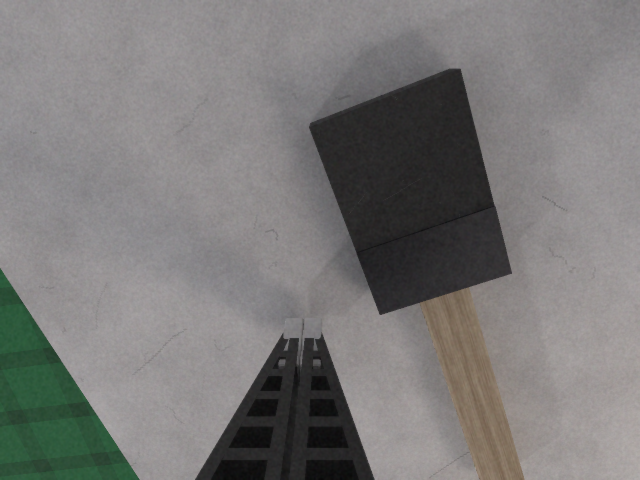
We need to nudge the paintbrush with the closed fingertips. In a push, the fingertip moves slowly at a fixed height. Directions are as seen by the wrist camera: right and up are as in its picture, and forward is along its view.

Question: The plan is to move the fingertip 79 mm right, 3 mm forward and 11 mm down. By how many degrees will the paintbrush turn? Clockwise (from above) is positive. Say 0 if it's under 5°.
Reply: -22

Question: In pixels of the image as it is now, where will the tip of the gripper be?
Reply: (503, 360)

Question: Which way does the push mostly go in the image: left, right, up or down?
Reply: right

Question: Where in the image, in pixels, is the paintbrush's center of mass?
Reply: (439, 284)
